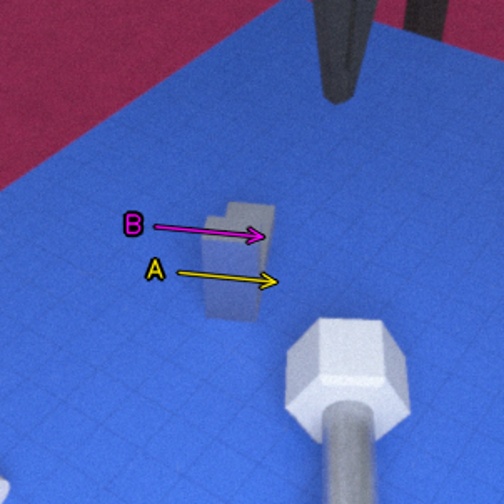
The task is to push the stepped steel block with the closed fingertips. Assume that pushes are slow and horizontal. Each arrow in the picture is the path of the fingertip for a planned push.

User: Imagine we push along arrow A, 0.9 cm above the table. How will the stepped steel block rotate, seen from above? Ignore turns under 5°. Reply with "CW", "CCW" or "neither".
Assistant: CCW
